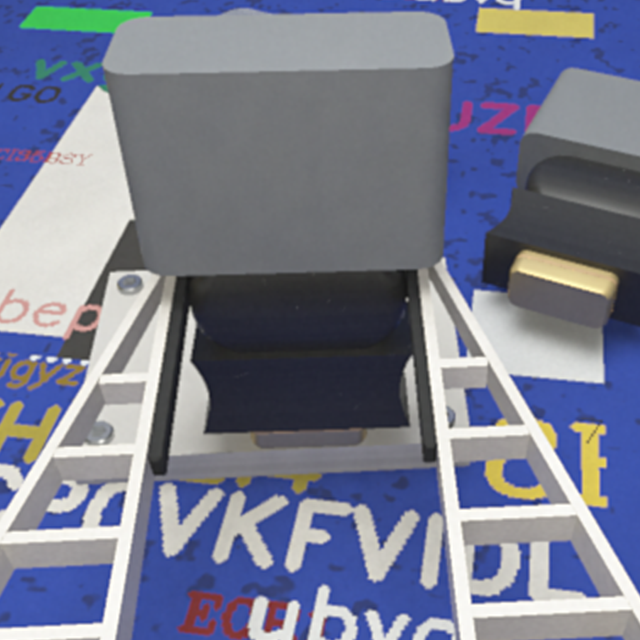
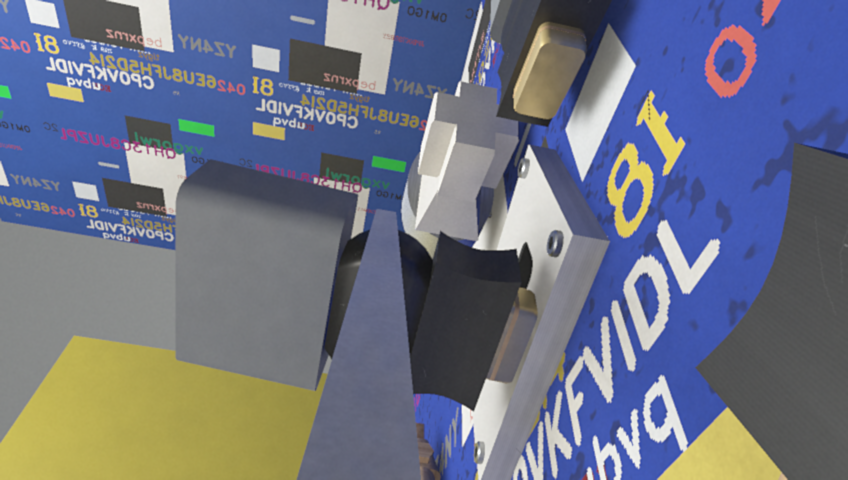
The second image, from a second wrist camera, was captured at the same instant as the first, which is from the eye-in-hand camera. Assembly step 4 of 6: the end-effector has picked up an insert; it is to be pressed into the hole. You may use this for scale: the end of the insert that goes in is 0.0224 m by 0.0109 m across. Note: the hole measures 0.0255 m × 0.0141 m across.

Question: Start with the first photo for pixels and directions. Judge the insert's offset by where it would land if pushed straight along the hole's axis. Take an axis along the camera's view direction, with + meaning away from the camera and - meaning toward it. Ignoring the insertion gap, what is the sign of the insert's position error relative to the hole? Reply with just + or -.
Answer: -

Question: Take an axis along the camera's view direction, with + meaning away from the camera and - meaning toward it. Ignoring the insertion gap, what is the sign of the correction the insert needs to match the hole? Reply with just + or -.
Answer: +

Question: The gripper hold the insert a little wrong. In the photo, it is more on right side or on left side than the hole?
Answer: Left side

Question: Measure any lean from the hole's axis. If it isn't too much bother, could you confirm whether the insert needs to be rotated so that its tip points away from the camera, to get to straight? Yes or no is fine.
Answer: Yes

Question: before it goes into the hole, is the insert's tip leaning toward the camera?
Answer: yes
